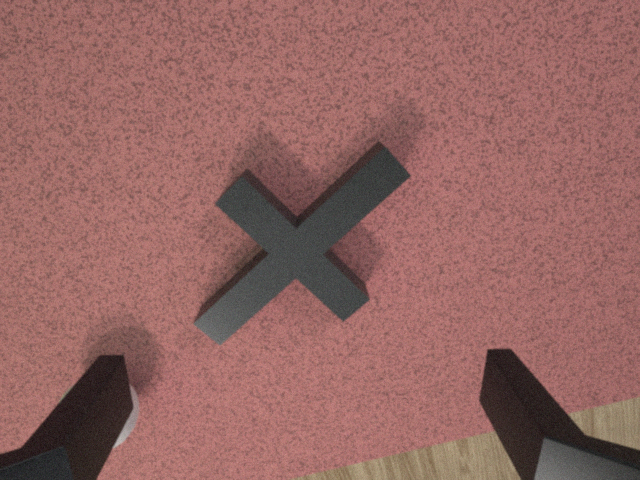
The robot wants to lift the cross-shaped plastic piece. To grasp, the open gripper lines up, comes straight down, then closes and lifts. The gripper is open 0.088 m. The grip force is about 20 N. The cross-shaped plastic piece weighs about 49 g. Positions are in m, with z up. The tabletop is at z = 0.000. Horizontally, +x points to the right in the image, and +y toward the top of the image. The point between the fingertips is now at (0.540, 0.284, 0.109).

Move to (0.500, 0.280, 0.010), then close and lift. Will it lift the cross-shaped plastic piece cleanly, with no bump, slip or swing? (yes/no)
no

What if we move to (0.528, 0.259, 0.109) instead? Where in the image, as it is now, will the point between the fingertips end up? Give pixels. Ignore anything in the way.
(264, 456)

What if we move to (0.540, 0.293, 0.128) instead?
(308, 402)

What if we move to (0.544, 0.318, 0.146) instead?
(334, 352)

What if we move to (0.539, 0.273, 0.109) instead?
(307, 417)

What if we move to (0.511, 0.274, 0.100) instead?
(202, 391)
